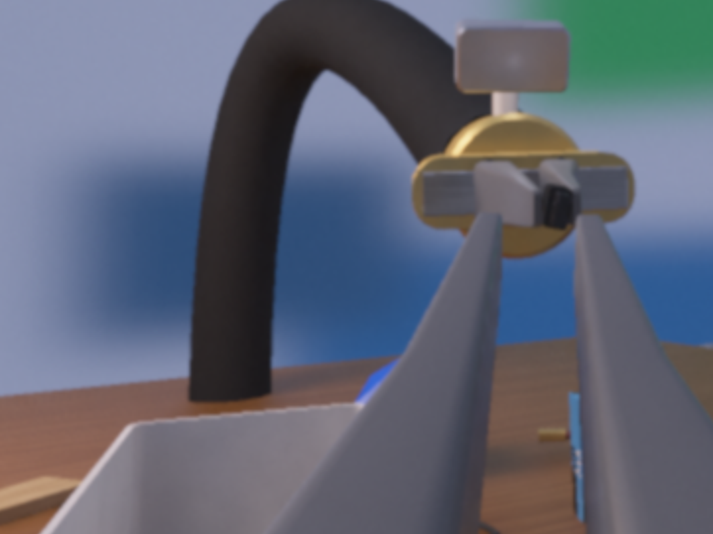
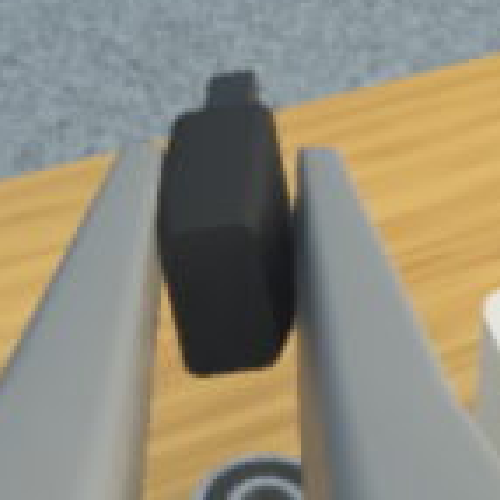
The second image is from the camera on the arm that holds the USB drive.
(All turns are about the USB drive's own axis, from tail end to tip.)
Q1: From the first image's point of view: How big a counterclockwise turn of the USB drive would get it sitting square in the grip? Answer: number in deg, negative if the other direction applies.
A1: 12.1
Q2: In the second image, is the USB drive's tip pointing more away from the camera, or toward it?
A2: Away
